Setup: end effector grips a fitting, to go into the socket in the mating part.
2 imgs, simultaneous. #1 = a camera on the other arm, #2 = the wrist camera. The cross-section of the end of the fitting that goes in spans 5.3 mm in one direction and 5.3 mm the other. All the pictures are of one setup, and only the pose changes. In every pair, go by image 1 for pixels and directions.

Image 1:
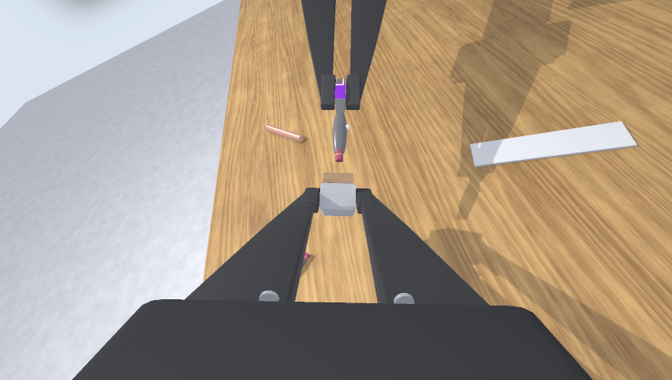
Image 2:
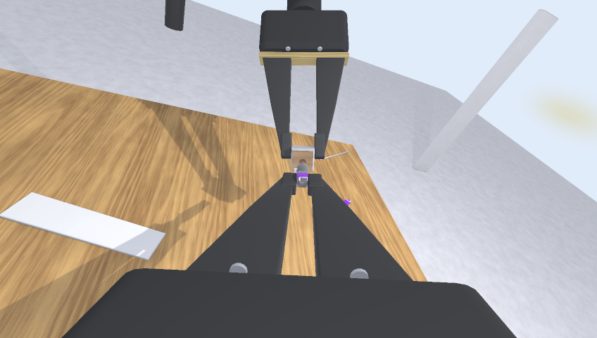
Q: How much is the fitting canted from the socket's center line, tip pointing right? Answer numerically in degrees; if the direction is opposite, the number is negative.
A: 0.6

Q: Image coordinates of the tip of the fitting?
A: (339, 160)

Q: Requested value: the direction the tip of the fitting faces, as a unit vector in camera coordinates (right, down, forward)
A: [-0.02, 0.98, -0.21]

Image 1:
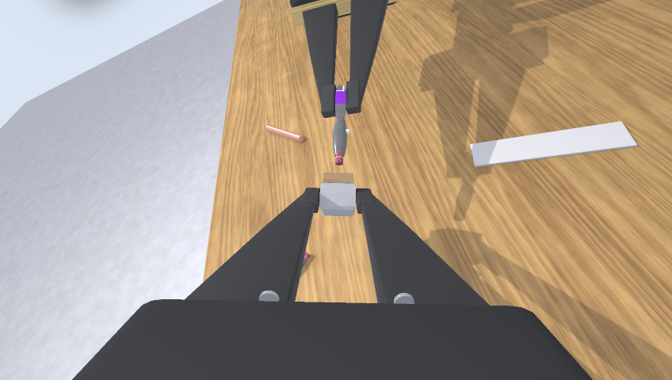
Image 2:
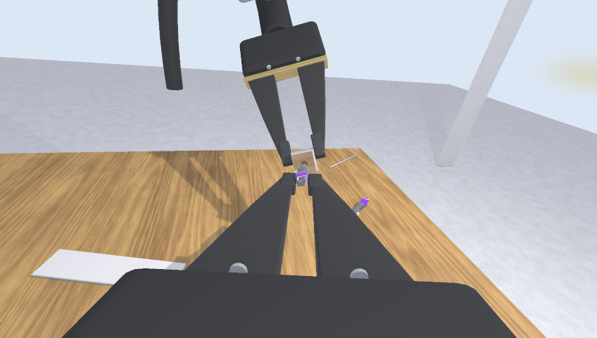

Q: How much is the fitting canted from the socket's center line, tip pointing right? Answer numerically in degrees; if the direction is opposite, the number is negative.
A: 0.2

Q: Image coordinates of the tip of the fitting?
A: (339, 163)

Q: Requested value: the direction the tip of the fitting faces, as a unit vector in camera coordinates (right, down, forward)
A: [-0.03, 0.96, -0.28]
